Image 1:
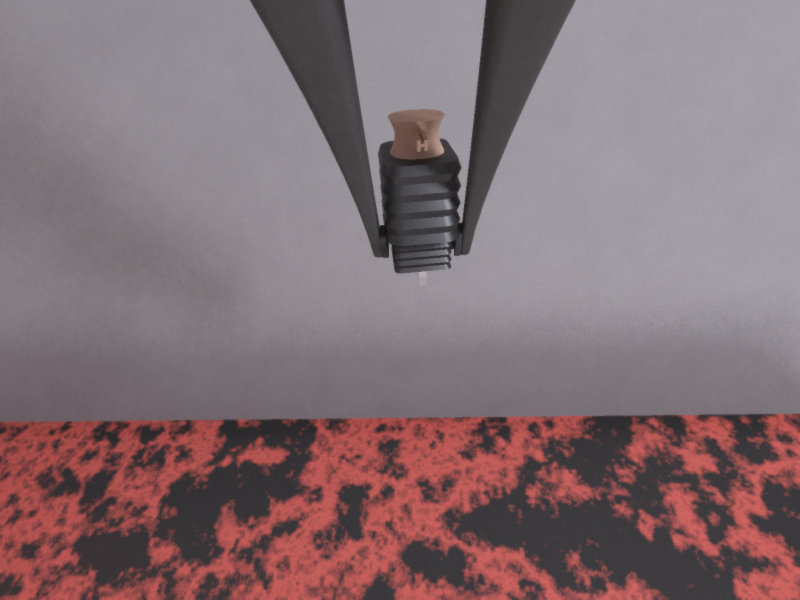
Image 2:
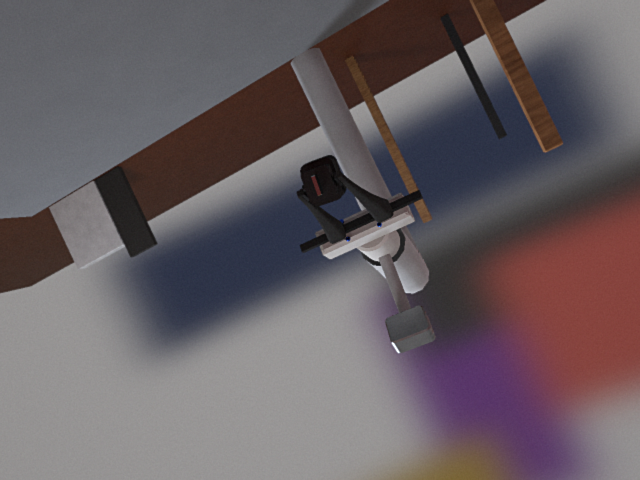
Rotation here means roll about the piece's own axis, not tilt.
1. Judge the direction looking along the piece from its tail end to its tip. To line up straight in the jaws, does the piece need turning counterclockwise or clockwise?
Clockwise
